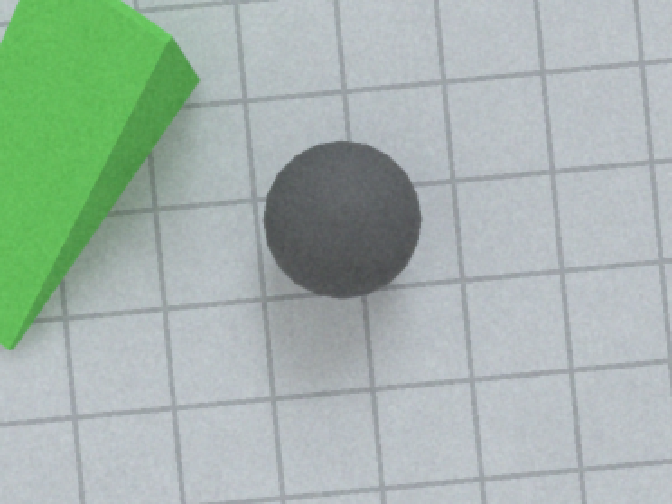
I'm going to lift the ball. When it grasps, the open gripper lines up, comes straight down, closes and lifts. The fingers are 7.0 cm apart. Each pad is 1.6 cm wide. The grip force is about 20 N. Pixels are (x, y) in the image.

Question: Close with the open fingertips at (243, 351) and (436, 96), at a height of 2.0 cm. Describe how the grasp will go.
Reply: It's held firmly, and lifts cleanly.
